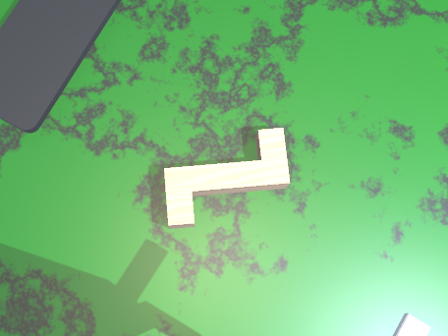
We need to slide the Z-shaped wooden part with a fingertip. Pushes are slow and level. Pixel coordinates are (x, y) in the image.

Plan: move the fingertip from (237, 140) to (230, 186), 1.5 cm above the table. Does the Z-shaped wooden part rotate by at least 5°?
Yes
